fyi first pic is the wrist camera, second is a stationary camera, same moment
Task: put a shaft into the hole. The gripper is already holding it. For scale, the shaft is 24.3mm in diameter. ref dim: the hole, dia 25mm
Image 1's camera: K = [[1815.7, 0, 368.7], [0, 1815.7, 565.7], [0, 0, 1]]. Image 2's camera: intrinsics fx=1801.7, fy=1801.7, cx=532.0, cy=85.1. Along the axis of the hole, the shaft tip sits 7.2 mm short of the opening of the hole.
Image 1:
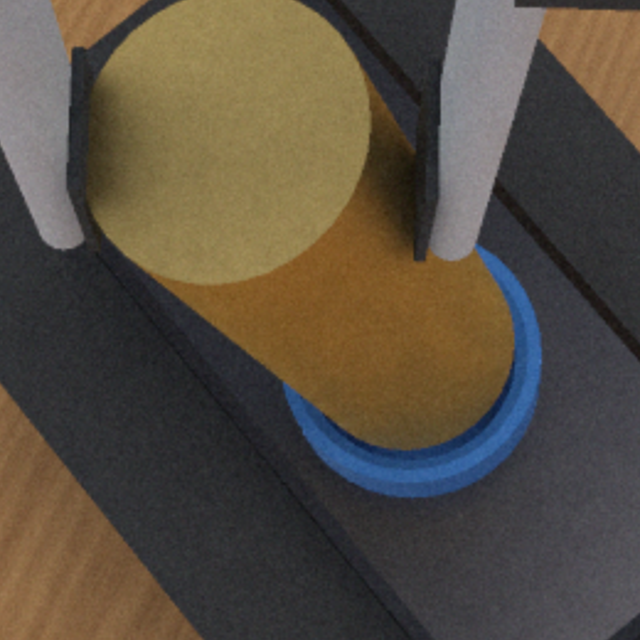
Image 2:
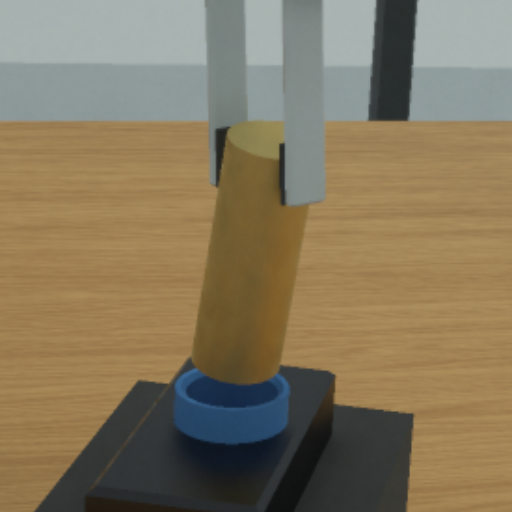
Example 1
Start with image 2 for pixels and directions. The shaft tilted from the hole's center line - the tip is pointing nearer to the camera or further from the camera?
further
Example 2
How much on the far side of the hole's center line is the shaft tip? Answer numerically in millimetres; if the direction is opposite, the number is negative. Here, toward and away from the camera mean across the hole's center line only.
1
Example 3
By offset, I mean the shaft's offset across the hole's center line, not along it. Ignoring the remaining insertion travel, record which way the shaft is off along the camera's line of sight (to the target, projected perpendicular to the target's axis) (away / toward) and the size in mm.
Away, 1 mm
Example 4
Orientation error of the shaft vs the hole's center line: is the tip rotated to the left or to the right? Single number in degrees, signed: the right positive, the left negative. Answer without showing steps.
-5.9
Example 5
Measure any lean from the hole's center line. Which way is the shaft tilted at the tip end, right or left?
Left
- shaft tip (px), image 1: [409, 345]
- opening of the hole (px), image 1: [409, 354]
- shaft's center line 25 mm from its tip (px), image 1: [354, 284]
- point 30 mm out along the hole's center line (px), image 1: [393, 279]
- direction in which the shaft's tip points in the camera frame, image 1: [0.24, 0.13, 0.96]
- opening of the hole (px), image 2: [232, 386]
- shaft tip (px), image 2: [235, 360]
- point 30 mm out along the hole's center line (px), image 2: [237, 283]
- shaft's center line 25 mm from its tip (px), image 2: [249, 280]
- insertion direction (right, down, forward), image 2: [-0.09, 0.97, 0.24]
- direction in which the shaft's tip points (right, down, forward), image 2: [-0.20, 0.92, 0.35]
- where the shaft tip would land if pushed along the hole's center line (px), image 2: [234, 385]
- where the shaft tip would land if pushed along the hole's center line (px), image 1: [413, 361]
